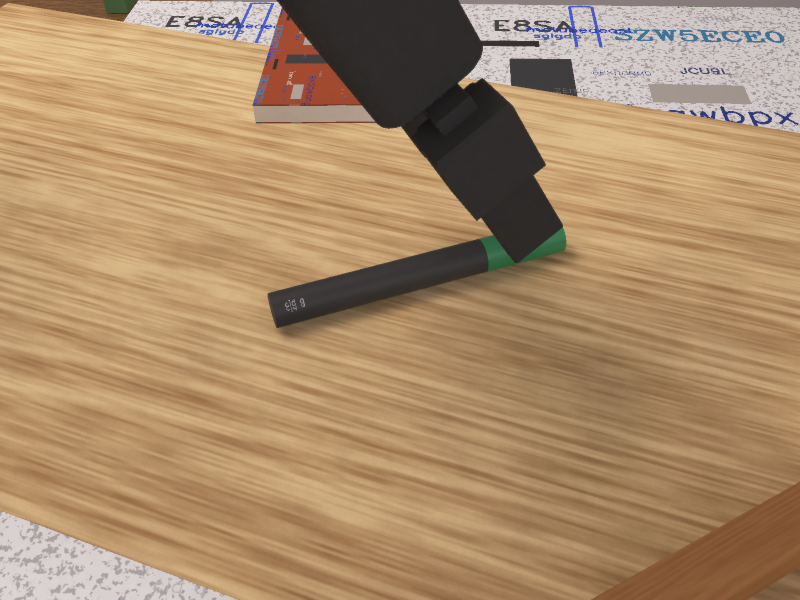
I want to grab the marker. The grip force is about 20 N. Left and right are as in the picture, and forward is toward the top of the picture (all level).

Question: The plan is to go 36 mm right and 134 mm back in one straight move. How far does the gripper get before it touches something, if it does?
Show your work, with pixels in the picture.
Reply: Path of the gripper's tip: [485, 184] to [643, 458]
Height above the table: 57 mm to 57 mm
Nothing is in the way.
Answer: All the way
